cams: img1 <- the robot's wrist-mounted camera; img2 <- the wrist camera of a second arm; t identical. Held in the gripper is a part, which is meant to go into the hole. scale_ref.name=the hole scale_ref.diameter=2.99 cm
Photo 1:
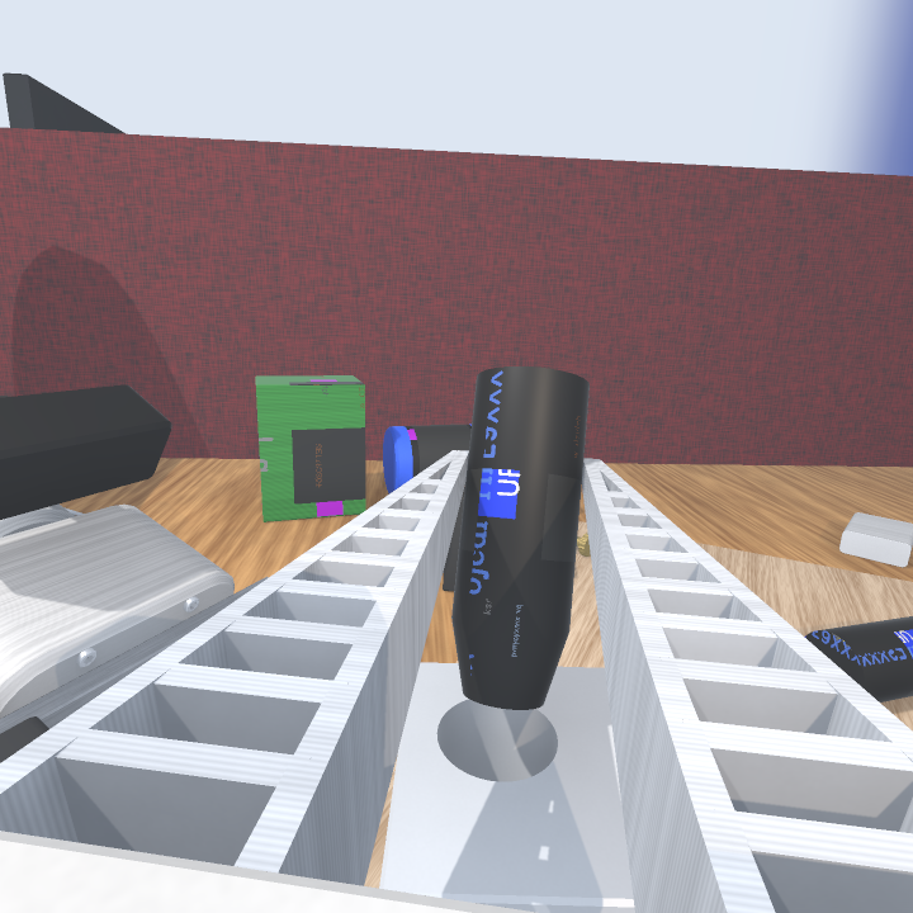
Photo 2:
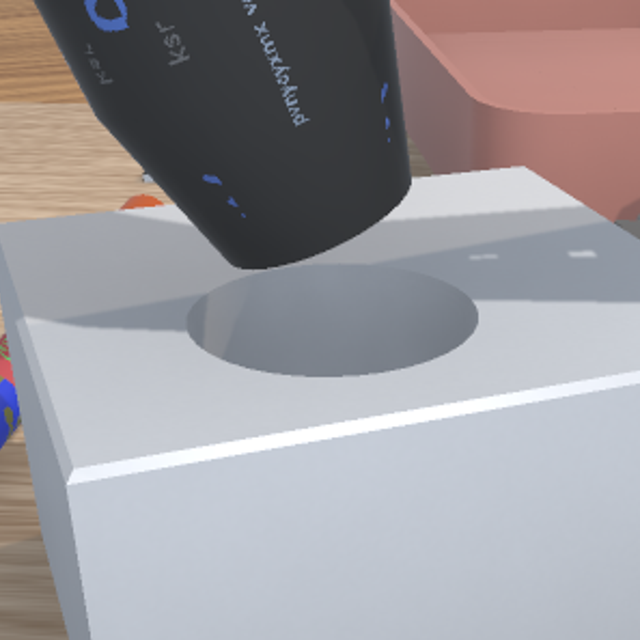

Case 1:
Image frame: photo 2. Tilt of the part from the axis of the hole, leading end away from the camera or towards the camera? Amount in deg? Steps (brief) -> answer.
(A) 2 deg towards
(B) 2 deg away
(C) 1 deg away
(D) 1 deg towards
If it were straight, the part would be seen about 72° from end-on
It's seen about 71° from end-on
Its upper end leans 72 - 71 = 1° towards the camera, so its leading end points away from the camera
=> C

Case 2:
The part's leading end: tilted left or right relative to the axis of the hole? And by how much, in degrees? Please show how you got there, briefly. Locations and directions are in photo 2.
Leading end at [318, 216]
10 mm back along its center line: [275, 122]
If it were straight, that would be at [313, 113]
The difference has a component of 38.8 px left
At about 10.59 px/mm, that's 38.8 / 10.59 = 3.7 mm
Its upper end leans asin(3.7 / 10) = 22° that way, so its leading end points right
=> right, 22 deg

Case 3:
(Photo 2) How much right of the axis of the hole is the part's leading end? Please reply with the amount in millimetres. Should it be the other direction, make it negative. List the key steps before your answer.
Leading end at [318, 216], hole at [333, 314]
Gap along the axis ≈ 10.2 mm
Pushed straight in, it lands at [322, 312]
Its miss has a component of 11.3 px left
Scale that way ≈ 9.75 px/mm
Offset = 11.3 / 9.75 = 1.2 mm
=> -1.2
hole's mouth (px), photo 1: [497, 734]
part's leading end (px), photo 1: [503, 696]
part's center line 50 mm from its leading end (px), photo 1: [522, 494]
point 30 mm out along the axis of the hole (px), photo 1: [503, 626]
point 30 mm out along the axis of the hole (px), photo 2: [321, 6]
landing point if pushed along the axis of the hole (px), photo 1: [501, 732]

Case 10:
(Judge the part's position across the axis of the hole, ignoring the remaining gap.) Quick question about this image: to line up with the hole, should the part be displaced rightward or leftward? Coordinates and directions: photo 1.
It should be displaced leftward.
